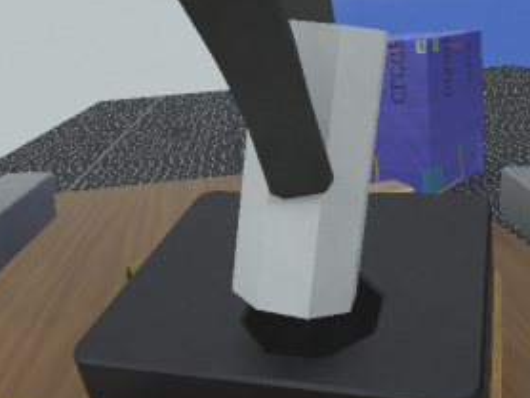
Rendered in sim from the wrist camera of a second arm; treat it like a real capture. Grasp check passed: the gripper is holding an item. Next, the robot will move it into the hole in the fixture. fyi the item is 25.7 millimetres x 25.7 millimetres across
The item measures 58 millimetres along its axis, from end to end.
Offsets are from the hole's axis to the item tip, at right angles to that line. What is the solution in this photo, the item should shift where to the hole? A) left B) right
B

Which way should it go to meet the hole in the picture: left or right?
Right

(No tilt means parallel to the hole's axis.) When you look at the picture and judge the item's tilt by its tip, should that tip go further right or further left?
The tip should go further right.

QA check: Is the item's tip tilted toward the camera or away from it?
The tip is tilted 15° toward the camera.

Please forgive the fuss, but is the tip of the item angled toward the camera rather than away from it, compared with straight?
Yes
